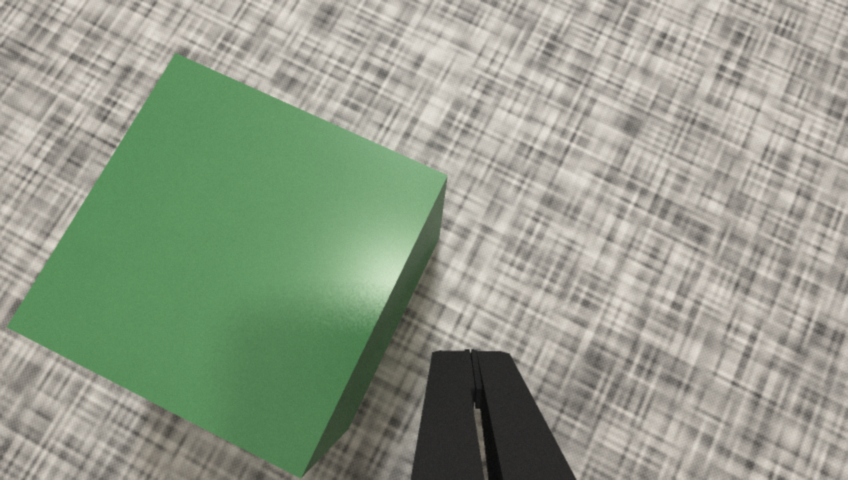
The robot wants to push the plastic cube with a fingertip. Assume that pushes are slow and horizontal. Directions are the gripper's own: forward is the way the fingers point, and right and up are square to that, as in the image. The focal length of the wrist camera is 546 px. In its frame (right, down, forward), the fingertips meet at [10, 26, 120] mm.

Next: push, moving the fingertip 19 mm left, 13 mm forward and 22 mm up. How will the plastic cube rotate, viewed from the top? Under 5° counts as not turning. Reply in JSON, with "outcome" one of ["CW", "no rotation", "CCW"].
{"outcome": "CCW"}
